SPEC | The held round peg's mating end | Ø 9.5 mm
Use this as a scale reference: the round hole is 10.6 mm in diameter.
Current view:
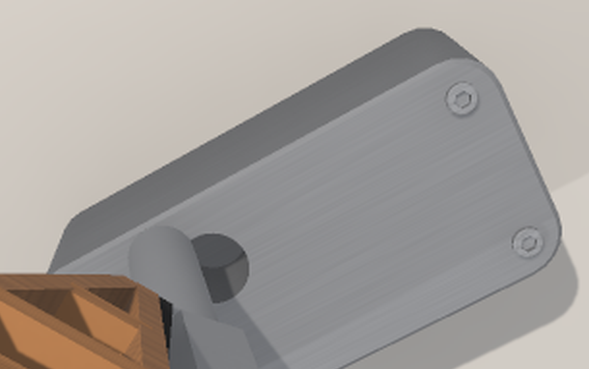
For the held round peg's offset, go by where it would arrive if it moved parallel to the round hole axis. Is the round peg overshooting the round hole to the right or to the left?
left

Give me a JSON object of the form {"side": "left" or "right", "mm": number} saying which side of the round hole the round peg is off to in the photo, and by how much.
{"side": "left", "mm": 8}

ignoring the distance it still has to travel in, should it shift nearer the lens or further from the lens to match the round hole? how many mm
further from the lens, 2 mm

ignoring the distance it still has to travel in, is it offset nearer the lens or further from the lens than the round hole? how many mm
nearer the lens, 2 mm

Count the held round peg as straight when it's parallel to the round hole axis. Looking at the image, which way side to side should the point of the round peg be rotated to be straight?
Right
